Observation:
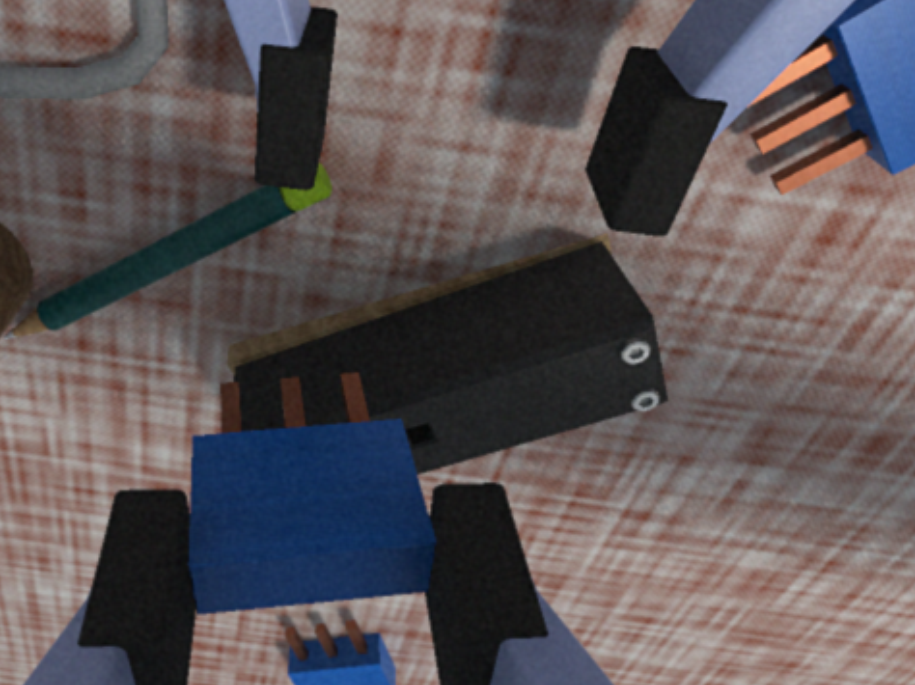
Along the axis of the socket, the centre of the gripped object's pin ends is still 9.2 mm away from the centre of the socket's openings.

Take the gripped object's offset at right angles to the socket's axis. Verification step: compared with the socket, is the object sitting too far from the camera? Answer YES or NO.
NO
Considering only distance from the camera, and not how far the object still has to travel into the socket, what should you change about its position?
Move it farther from the camera
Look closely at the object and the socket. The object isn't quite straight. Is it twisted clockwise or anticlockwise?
clockwise
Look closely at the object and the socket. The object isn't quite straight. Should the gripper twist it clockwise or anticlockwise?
anticlockwise
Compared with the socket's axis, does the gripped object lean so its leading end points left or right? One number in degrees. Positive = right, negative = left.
-5
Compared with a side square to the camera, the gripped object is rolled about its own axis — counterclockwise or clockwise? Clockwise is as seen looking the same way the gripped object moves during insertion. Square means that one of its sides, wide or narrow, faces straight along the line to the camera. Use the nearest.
Clockwise
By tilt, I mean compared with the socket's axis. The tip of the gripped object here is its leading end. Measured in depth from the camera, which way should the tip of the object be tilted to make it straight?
Away from the camera
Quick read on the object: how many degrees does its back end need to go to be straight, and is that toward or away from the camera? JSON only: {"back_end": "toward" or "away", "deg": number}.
{"back_end": "toward", "deg": 2}
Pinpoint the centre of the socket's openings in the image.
(371, 451)
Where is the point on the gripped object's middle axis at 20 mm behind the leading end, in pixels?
(299, 459)
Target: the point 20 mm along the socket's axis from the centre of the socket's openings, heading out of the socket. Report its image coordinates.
(379, 519)
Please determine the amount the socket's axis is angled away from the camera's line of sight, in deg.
46
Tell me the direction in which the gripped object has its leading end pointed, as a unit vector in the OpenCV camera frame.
[-0.10, -0.61, 0.79]
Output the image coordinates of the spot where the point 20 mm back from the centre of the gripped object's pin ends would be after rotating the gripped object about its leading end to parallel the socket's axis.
(289, 457)
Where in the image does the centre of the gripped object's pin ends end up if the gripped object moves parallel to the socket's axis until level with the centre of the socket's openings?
(290, 356)
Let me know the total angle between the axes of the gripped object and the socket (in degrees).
5
